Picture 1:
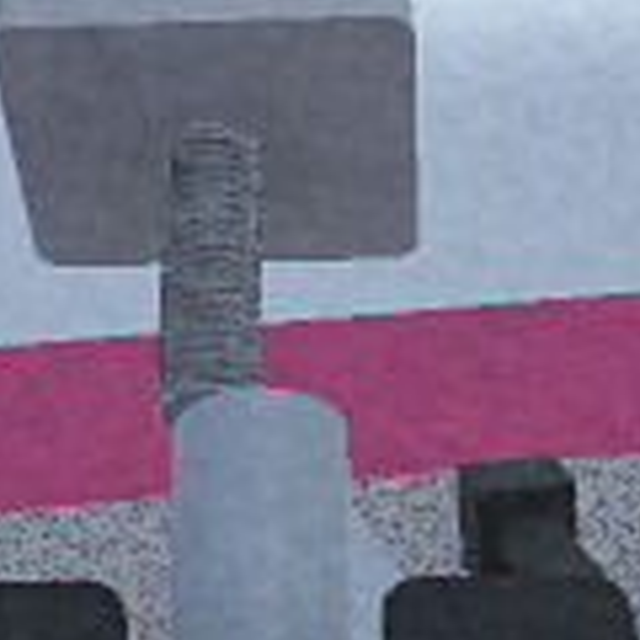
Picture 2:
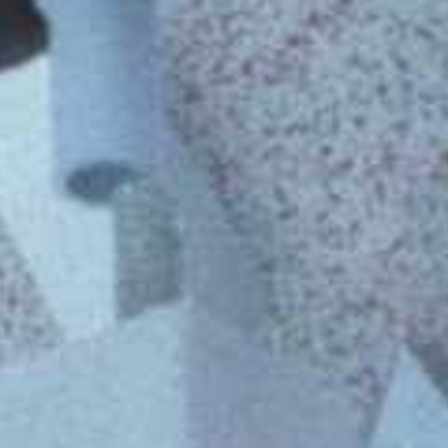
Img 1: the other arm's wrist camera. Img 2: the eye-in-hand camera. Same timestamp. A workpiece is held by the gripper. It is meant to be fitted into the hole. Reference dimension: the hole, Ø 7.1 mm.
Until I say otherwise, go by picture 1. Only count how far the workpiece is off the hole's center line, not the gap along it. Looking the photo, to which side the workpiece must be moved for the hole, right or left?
Right

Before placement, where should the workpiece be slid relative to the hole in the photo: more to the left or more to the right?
It should be slid more to the right.

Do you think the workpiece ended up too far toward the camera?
No
